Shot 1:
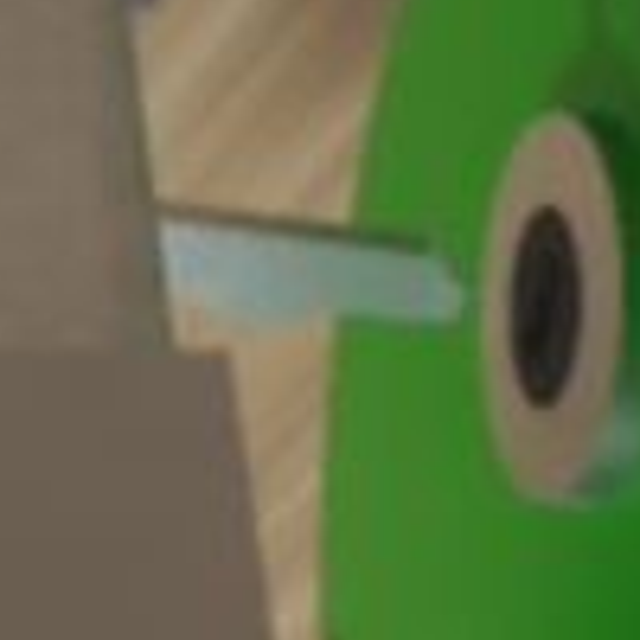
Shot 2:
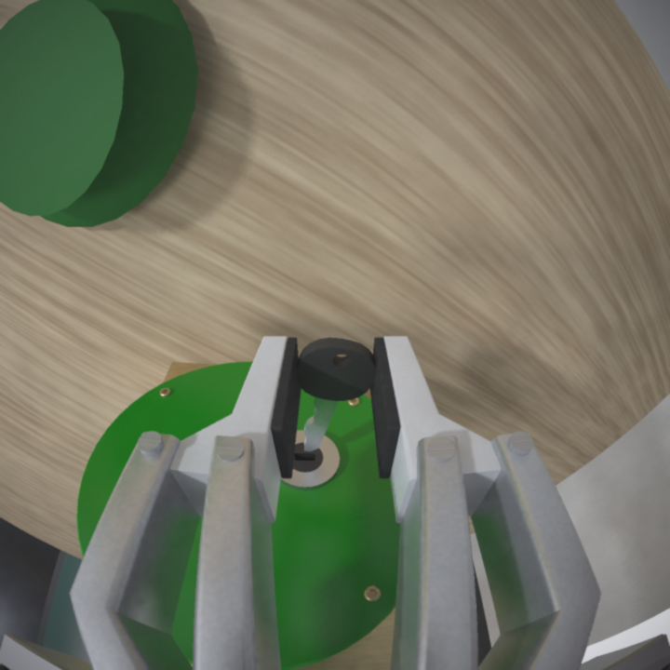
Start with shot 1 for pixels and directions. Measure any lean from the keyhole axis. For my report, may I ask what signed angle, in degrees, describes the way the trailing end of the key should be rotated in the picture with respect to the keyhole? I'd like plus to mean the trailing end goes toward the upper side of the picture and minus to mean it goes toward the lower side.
-5°

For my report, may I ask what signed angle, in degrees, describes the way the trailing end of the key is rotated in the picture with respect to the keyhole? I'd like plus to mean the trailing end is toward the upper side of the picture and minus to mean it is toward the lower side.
+5°

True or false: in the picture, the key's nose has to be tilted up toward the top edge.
True

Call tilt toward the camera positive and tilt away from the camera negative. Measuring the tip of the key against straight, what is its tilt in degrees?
-10°

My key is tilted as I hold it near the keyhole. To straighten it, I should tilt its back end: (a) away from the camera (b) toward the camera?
a

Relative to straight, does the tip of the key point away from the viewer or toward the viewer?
away
